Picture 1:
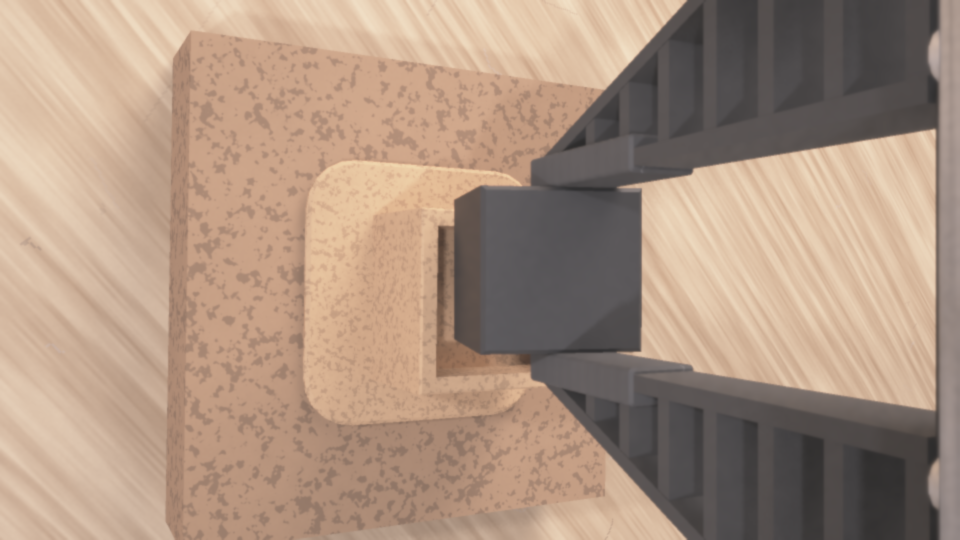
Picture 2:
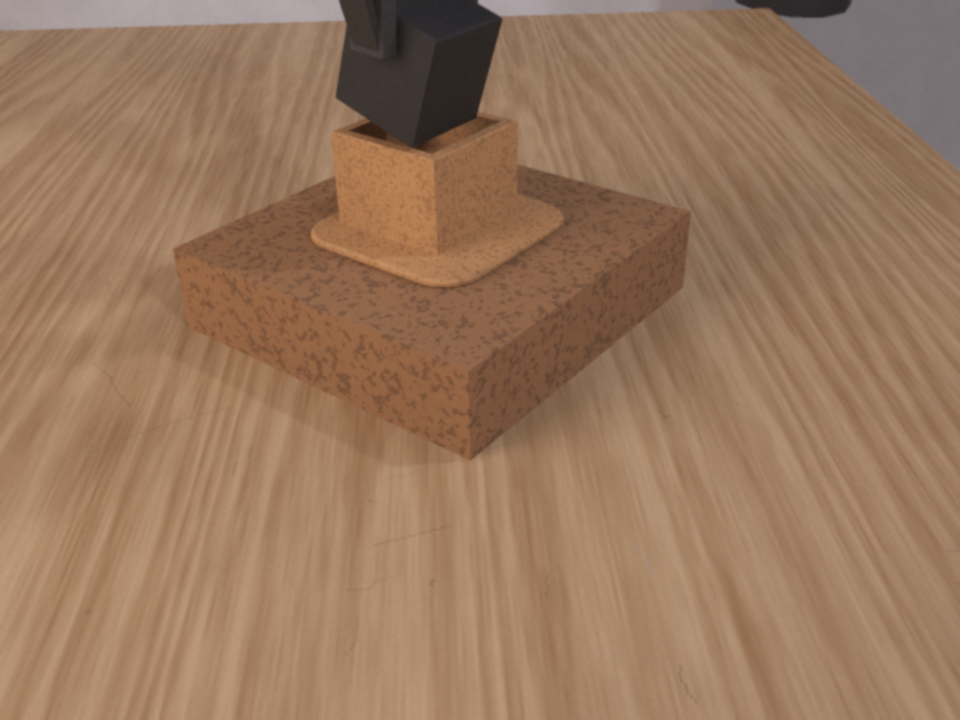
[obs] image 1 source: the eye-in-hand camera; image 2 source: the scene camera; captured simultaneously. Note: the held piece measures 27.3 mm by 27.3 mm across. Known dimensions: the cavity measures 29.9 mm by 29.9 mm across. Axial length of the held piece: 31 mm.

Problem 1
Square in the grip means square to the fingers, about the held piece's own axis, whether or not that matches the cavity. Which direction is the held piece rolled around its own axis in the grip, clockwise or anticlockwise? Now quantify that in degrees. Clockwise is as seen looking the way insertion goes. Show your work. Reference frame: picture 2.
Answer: Across its leading end, its midline runs from (371, 87) to (442, 133)
Square in the fingers, that would run from (371, 87) to (442, 133)
So it's rolled about 0°
So: 0°
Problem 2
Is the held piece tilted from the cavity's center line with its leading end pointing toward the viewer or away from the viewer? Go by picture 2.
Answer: away
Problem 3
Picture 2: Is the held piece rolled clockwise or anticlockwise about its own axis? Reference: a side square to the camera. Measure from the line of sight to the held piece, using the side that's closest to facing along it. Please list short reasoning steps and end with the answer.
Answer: Across its leading end, its midline runs from (371, 87) to (442, 133)
Square to the camera, that would run from (359, 99) to (453, 121)
So it's rolled about 35° clockwise
So: clockwise
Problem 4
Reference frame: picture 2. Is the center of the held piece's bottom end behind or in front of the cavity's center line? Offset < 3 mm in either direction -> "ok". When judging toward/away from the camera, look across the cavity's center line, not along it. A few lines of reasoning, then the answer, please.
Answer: Picture 2: leading end at (406, 110), cavity at (425, 125)
Picture 1: leading end at (521, 269), cavity at (502, 301)
Let g be the gap along the axis, d the offset away from picture 2's camera, and s the offset to the right in picture 2
s ≈ -4.8 mm
In picture 2 it looks 4.3 mm out along the axis: 0.94 g + 0.34 d = 4.3
In picture 1 it looks -6.5 mm across the axis (down is positive): 0.7 d + 0.71 s = -6.5
Solving: g = 6.2 mm, d = -4.4 mm
So: in front
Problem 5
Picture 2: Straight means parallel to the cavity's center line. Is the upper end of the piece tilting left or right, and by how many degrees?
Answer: Right, 14 degrees
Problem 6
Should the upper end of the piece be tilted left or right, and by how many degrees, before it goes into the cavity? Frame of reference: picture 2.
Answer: Left, 14 degrees
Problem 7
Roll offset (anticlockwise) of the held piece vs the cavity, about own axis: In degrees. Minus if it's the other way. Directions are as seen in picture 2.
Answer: 1
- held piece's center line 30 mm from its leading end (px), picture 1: (562, 270)
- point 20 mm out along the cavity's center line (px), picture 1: (556, 304)
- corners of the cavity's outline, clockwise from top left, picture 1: (437, 225), (564, 230), (562, 370), (435, 377)
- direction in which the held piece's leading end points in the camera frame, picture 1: [-0.18, 0.00, 0.98]
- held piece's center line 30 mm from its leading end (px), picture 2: (428, 5)
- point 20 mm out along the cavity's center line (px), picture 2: (421, 53)
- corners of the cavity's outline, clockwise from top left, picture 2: (348, 130), (419, 101), (500, 121), (431, 153)
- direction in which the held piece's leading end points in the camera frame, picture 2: [-0.23, 0.70, 0.67]
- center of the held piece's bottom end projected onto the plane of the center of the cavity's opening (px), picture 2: (407, 132)
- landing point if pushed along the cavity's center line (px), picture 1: (506, 269)
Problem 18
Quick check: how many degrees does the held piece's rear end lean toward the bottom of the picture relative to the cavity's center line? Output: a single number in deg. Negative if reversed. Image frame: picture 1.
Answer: 1
